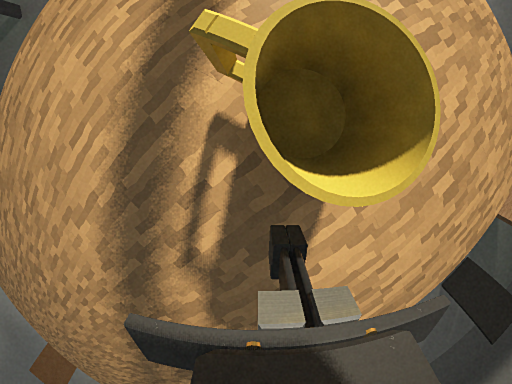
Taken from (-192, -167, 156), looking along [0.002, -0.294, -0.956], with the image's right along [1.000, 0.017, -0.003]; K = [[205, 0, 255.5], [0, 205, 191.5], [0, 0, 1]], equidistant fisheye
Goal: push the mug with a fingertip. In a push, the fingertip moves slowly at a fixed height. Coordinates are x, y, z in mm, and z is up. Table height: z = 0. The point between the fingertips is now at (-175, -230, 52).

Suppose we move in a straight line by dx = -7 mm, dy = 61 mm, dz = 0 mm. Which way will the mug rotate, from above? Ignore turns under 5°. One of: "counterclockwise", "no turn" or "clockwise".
clockwise
